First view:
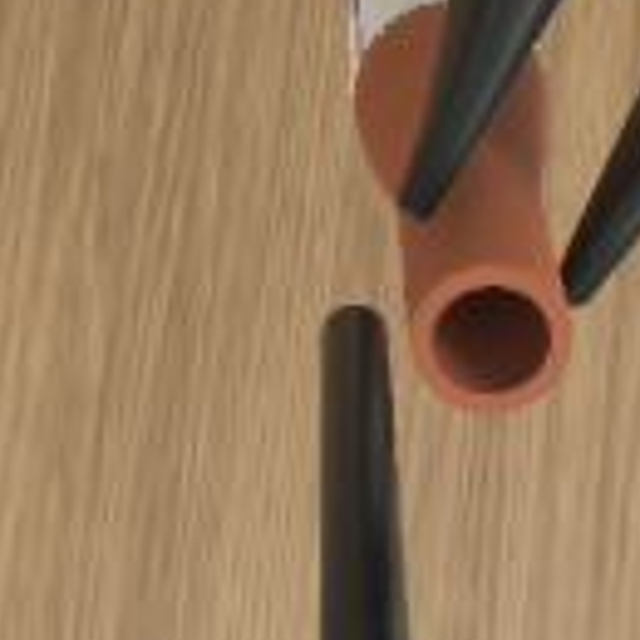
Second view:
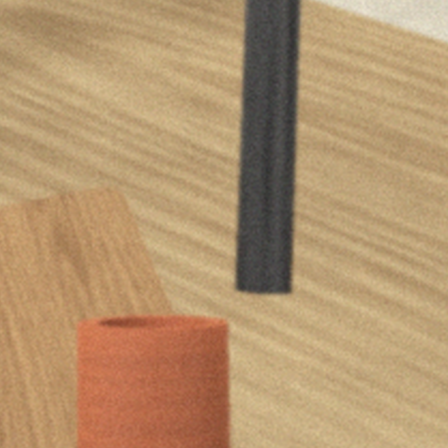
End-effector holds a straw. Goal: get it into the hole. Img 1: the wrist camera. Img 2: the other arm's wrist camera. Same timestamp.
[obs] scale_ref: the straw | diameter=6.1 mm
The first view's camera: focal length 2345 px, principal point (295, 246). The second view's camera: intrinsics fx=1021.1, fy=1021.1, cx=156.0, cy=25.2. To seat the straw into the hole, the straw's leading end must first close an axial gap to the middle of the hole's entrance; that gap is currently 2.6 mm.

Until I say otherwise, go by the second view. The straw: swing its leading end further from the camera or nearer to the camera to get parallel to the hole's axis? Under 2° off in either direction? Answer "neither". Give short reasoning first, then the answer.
If it were straight, the straw would be seen about 86° from end-on
It's seen about 82° from end-on
Its back end leans 86 - 82 = 4° nearer to the camera, so its leading end points further from the camera
Answer: Nearer
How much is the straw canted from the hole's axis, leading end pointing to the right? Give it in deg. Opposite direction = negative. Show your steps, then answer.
Leading end at (263, 290)
20 mm back along its center line: (269, 99)
If it were straight, that would be at (257, 100)
The difference has a component of 11.2 px to the right
At about 9.32 px/mm, that's 11.2 / 9.32 = 1.2 mm
Its back end leans asin(1.2 / 20) = 3° that way, so its leading end points to the left
Answer: -3
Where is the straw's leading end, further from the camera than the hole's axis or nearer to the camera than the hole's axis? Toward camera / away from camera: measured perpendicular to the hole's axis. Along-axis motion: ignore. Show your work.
The second view: leading end at (263, 290), hole at (152, 322)
The first view: leading end at (354, 335), hole at (491, 340)
Let g be the gap along the axis, d the offset away from the second view's camera, and s the offset to the right in the second view
s ≈ 11.3 mm
In the second view it looks 3.1 mm out along the axis: 1.0 g + 0.1 d - 0.01 s = 3.1
In the first view it looks -12.0 mm across the axis (right is positive): -0.71 d - 0.71 s = -12.0
Solving: g = 2.7 mm, d = 5.6 mm
Answer: Further
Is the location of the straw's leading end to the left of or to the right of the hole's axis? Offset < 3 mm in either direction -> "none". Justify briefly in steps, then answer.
Leading end at (263, 290), hole at (152, 322)
Gap along the axis ≈ 2.6 mm
Pushed straight in, it lands at (263, 316)
Its miss has a component of 111.1 px to the right
Scale that way ≈ 9.83 px/mm
Offset = 111.1 / 9.83 = 11.3 mm
Answer: Right
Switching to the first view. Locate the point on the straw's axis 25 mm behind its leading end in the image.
(358, 444)
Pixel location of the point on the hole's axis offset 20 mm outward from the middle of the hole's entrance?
(508, 445)
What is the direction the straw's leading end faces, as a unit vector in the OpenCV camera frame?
[0.01, -0.31, 0.95]
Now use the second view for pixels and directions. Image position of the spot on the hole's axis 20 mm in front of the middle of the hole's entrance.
(151, 121)
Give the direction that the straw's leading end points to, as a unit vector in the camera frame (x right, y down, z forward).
[-0.05, 0.99, -0.11]
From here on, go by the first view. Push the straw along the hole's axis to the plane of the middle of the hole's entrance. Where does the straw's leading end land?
(354, 323)
